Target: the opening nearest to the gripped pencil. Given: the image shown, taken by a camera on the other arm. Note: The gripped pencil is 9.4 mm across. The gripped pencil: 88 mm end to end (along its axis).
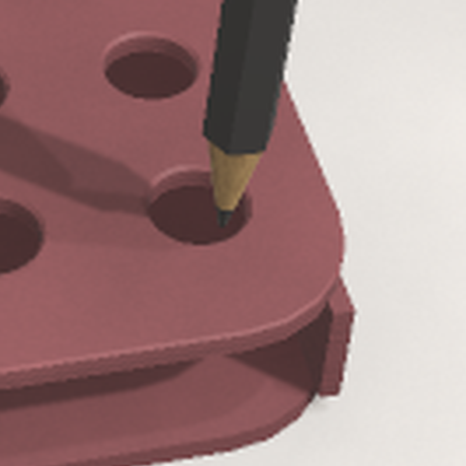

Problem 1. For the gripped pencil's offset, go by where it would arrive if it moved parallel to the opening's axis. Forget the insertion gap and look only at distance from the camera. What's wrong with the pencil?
Too close to the camera.
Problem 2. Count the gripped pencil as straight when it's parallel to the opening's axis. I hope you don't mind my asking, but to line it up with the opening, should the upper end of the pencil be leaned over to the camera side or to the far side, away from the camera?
Far side
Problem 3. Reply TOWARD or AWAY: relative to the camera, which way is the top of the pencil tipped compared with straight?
TOWARD
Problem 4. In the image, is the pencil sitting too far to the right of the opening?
Yes
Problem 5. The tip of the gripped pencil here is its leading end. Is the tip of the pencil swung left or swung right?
It's swung left.
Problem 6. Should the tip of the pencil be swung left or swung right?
It should be swung right.
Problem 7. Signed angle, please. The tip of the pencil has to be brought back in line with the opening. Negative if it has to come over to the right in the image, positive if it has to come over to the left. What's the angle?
-2°
